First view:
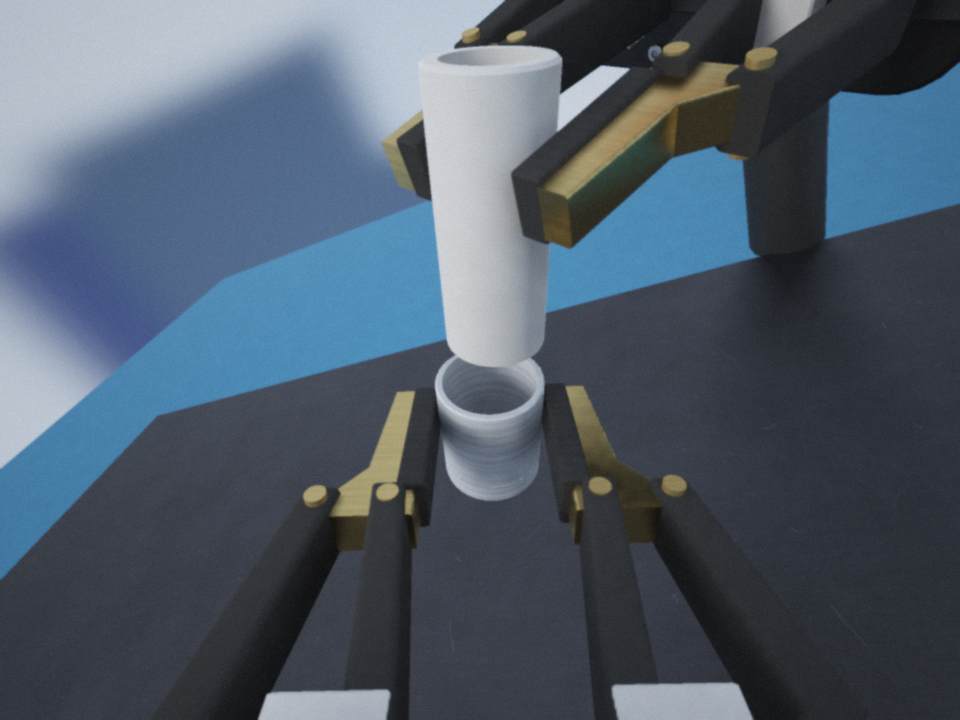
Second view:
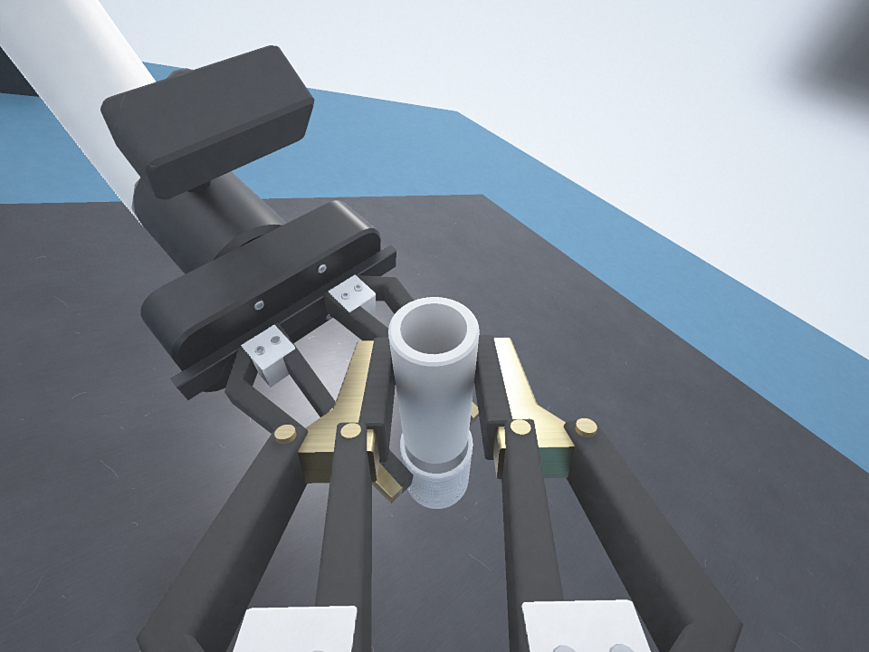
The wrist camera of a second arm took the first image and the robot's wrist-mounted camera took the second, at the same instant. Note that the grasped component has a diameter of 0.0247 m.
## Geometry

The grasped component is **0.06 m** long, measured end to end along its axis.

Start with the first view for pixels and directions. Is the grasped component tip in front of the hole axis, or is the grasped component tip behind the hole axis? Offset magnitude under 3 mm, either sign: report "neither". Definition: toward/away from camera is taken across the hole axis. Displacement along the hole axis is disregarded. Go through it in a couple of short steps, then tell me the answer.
The first view: tip at (495, 334), hole at (489, 379)
The second view: tip at (435, 432), hole at (436, 442)
Let g be the gap along the axis, d the offset away from the first view's camera, and s the offset to the right in the first view
s ≈ 1.9 mm
In the first view it looks 11.3 mm out along the axis: 0.73 g + 0.68 d - 0.01 s = 11.3
In the second view it looks 3.7 mm out along the axis: 0.44 g - 0.65 d - 0.63 s = 3.7
Solving: g = 13.8 mm, d = 1.8 mm
Answer: neither
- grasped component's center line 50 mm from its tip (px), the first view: (491, 121)
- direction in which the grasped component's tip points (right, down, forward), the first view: [0.04, 0.76, 0.65]
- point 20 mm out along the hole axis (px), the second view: (435, 417)
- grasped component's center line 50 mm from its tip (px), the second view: (434, 350)
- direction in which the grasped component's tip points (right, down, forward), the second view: [0.01, 0.66, 0.75]
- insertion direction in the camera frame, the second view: [0.01, 0.66, 0.75]
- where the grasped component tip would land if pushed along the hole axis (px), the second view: (436, 448)
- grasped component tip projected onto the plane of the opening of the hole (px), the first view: (496, 374)
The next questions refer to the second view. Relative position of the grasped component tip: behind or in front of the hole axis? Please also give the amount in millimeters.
in front, 2.6 mm
